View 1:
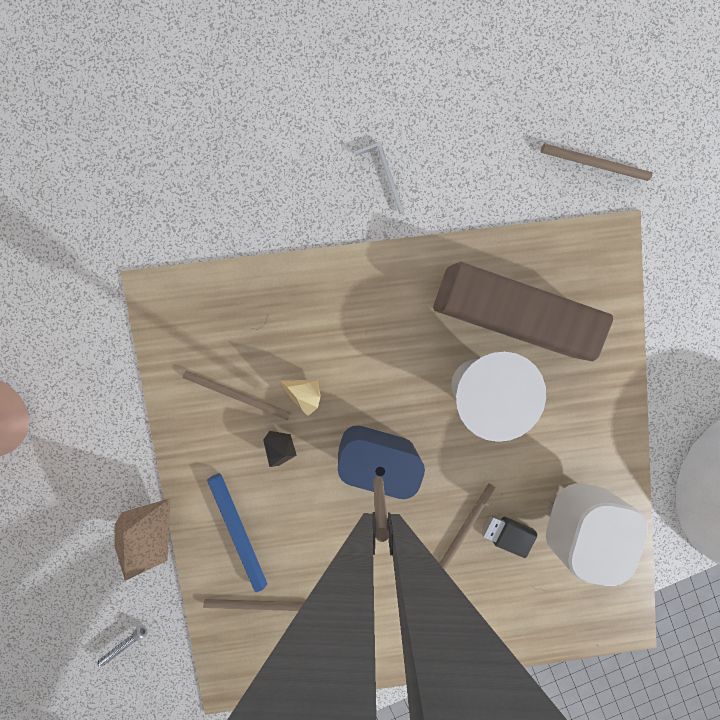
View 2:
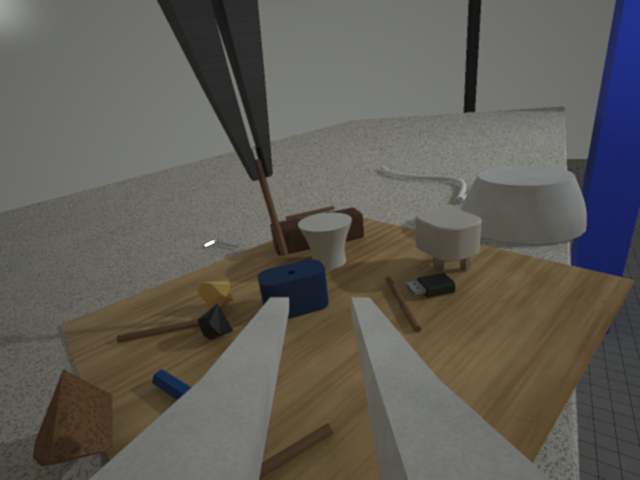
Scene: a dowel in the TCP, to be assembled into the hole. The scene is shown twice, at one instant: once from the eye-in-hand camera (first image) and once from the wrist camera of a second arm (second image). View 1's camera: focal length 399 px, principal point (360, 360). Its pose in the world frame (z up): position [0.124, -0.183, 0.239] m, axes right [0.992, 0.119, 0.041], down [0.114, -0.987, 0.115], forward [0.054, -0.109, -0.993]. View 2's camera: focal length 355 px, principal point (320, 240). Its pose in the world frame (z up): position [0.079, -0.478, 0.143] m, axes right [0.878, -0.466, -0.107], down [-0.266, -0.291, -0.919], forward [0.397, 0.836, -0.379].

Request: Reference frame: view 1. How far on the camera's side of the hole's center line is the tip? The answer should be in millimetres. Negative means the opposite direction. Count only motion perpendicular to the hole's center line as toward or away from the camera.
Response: 1.5
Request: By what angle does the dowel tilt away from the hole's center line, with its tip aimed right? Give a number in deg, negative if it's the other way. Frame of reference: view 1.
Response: 2
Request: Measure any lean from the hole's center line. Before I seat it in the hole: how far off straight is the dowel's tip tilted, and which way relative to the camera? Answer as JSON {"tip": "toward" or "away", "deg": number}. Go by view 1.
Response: {"tip": "away", "deg": 8}
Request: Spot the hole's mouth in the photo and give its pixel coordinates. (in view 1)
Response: (380, 471)
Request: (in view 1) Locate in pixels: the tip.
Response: (378, 480)
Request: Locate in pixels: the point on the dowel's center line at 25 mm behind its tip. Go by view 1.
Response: (379, 496)
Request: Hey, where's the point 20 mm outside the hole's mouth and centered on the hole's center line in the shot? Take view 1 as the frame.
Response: (383, 487)
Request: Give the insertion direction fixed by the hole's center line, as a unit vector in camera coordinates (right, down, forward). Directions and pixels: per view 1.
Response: [-0.04, -0.11, 0.99]
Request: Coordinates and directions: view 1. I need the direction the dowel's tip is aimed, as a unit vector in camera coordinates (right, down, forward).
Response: [0.03, 0.02, 1.00]
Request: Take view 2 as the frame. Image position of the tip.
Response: (284, 254)
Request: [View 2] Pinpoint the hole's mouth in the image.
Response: (291, 272)
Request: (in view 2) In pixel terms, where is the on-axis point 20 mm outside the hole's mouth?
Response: (287, 246)
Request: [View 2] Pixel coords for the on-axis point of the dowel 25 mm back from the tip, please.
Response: (274, 220)
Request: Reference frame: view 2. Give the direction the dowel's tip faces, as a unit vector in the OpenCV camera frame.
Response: [0.24, 0.92, 0.30]
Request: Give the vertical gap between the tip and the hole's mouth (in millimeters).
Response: 14.5
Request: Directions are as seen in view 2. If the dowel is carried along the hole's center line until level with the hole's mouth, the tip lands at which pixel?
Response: (287, 273)
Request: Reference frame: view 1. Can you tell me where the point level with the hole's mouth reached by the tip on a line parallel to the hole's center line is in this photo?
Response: (376, 469)
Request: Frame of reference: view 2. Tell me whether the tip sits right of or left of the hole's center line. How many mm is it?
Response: 2.5 mm left
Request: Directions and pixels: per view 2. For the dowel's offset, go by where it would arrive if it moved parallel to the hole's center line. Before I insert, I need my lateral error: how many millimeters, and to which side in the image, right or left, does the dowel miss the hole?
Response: 2.5 mm, left
